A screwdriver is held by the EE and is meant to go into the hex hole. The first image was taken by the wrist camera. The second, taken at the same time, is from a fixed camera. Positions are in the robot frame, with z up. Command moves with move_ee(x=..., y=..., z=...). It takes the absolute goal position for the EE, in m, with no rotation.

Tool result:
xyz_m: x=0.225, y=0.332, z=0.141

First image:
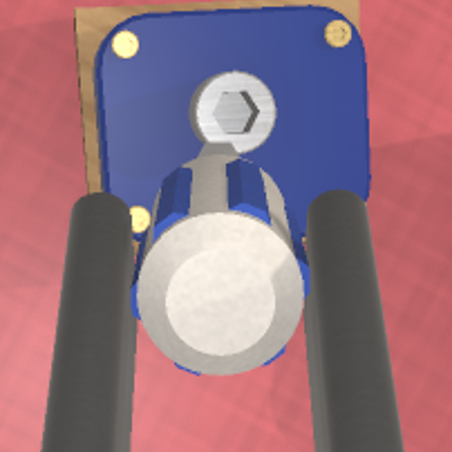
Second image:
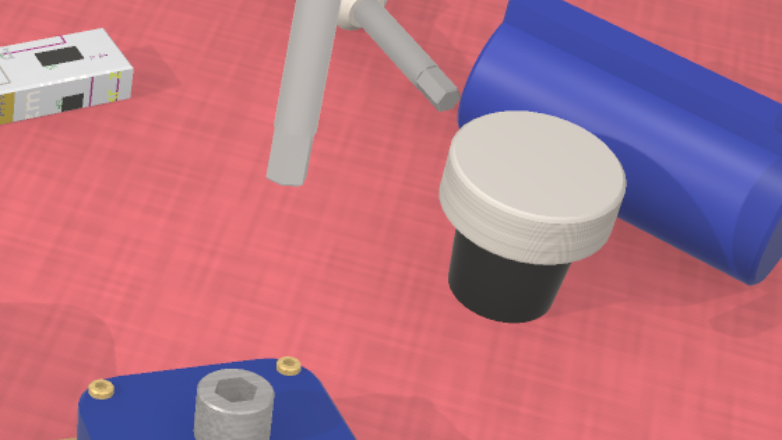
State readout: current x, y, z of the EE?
x=0.225, y=0.332, z=0.141
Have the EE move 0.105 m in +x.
move_ee(x=0.330, y=0.332, z=0.141)
